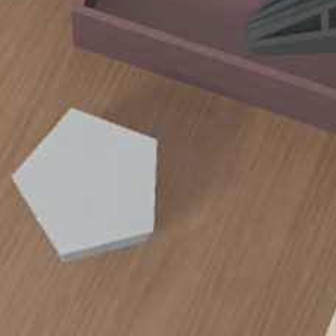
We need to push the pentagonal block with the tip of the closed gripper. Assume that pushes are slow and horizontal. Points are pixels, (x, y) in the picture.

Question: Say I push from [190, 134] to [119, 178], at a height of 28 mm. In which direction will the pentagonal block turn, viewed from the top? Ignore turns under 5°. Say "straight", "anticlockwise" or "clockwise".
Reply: straight
